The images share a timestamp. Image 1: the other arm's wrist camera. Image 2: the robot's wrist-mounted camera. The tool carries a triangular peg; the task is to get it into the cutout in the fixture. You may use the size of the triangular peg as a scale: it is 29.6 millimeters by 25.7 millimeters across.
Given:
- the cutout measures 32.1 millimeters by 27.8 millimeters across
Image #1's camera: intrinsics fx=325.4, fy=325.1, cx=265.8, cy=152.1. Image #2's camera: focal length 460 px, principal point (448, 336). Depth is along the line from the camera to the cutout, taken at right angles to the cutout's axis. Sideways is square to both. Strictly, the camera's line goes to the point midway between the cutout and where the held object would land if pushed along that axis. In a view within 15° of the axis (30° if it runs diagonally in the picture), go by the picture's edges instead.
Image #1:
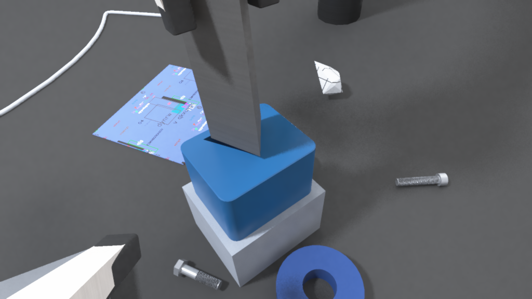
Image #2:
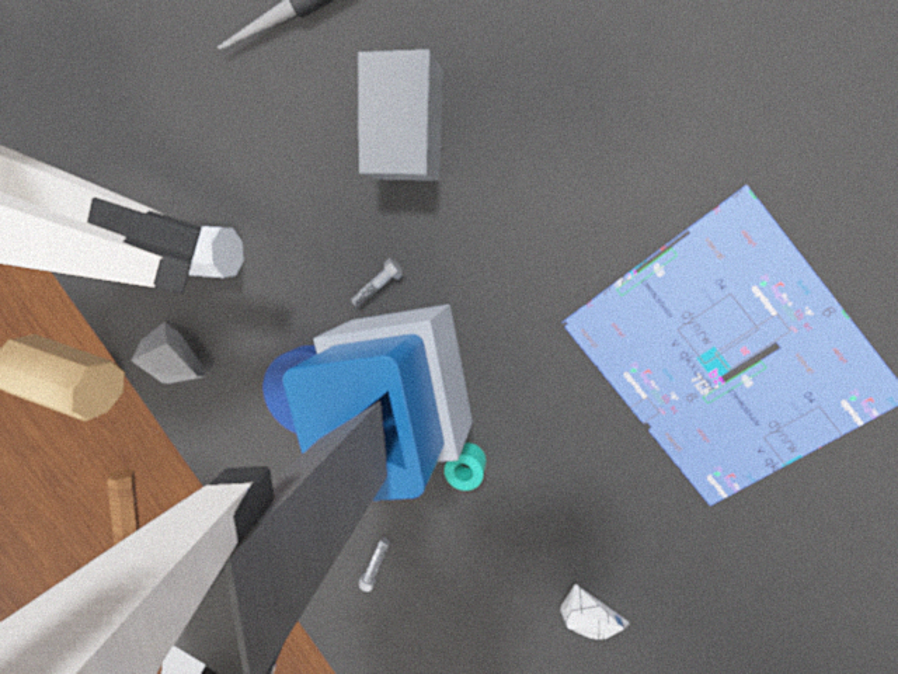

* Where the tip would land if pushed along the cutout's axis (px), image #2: (364, 436)
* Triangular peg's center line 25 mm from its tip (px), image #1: (237, 98)

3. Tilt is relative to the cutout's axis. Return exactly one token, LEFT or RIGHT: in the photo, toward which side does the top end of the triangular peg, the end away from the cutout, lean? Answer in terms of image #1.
LEFT
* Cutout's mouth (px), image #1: (238, 135)
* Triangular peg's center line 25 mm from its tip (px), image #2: (334, 470)
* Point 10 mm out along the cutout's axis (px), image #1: (236, 121)
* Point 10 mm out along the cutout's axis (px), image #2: (364, 445)
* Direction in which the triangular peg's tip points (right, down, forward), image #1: [0.08, 0.68, 0.73]

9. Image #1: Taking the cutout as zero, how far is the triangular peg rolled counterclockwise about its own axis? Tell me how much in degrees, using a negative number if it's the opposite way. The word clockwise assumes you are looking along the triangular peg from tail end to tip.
-7

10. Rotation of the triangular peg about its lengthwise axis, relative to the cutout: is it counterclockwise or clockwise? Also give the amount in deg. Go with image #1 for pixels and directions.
7° clockwise
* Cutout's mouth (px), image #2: (374, 433)
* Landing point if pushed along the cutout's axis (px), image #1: (244, 139)
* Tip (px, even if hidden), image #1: (244, 137)
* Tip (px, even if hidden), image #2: (362, 438)

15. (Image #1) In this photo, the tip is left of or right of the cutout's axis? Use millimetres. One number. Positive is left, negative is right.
-2.9

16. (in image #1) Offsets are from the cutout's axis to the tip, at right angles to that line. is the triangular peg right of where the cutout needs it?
yes

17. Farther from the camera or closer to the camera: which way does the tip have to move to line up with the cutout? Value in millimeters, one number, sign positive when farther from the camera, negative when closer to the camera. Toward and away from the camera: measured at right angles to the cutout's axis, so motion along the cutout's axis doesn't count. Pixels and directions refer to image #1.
3.4
